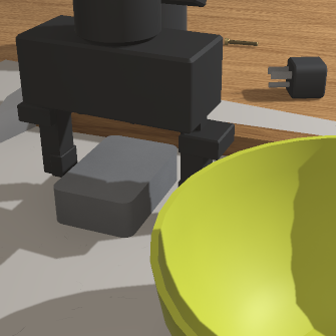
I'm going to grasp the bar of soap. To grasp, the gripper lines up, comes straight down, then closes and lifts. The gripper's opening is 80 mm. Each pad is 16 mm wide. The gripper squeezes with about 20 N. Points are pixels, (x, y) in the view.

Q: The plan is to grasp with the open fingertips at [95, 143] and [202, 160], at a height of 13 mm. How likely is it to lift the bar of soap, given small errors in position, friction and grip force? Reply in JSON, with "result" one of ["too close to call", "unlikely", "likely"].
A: {"result": "too close to call"}
